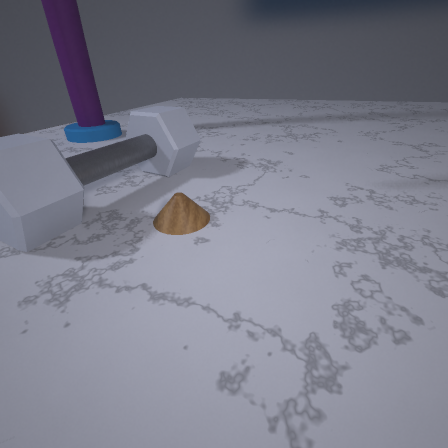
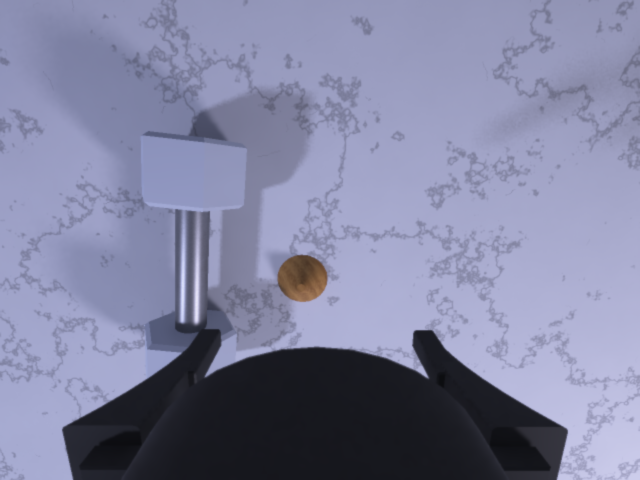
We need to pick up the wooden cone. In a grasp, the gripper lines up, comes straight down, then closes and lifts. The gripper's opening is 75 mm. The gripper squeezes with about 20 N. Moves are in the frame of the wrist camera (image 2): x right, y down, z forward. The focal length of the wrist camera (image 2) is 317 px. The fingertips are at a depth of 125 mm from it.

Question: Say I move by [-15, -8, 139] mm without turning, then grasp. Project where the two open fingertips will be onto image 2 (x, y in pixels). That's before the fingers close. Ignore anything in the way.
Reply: [255, 276] and [345, 277]

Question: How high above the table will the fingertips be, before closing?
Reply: 18 mm

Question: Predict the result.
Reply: It slips out as the fingers close.

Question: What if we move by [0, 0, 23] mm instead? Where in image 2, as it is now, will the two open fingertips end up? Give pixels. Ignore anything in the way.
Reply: [236, 322] and [398, 323]

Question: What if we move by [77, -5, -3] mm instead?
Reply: [419, 326] and [613, 327]

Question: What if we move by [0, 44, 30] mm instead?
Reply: [240, 409] and [394, 409]

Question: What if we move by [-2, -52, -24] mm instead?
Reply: [191, 195] and [427, 197]

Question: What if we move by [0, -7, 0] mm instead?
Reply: [221, 318] and [412, 319]

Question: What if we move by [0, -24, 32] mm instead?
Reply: [241, 269] and [393, 270]

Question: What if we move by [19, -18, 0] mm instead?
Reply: [269, 292] and [460, 293]

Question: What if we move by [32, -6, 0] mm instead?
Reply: [304, 321] and [494, 322]
